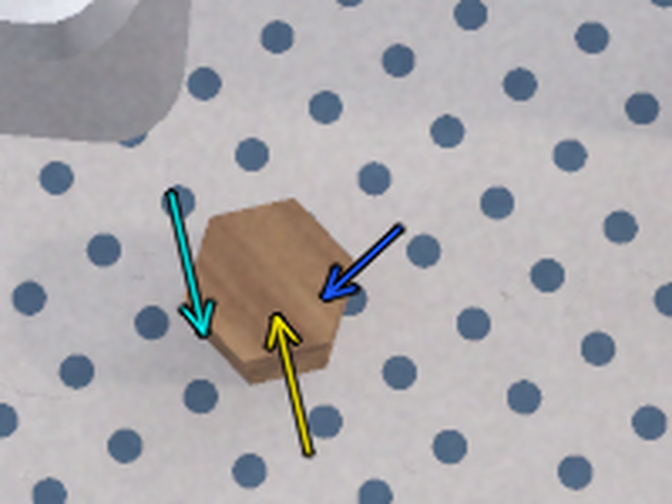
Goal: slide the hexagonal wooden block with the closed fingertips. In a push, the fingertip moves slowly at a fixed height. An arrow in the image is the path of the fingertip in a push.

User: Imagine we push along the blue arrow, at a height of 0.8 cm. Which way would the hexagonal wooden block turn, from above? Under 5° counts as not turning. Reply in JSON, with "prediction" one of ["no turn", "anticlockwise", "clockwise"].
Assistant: {"prediction": "clockwise"}
